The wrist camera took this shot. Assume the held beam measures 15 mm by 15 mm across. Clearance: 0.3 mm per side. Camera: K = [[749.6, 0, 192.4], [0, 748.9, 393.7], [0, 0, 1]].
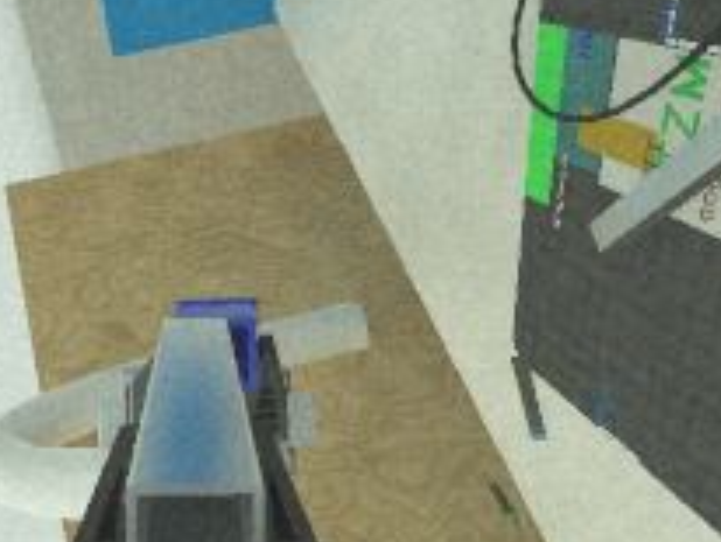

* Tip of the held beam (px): (194, 349)
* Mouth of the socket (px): (220, 355)
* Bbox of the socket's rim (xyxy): [190, 326, 248, 384]
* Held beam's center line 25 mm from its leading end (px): (194, 377)
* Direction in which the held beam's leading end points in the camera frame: [0.00, -0.28, 0.96]
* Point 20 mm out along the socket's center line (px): (222, 374)
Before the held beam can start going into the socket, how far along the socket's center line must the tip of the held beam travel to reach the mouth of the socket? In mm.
Unclear from nearly end-on: about 23 to 45 mm. A look from the side would settle it.
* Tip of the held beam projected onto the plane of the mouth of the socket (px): (194, 325)
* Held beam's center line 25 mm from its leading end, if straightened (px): (194, 377)
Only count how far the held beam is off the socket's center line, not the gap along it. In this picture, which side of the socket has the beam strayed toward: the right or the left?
It has strayed toward the left.
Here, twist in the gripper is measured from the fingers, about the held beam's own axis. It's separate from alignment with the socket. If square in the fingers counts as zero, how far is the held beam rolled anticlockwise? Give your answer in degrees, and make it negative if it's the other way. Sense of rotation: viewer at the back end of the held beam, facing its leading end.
0
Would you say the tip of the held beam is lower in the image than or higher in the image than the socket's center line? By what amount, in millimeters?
8.3 mm higher
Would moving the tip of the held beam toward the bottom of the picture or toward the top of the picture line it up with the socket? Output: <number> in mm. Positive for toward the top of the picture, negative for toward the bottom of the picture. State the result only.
-8.3
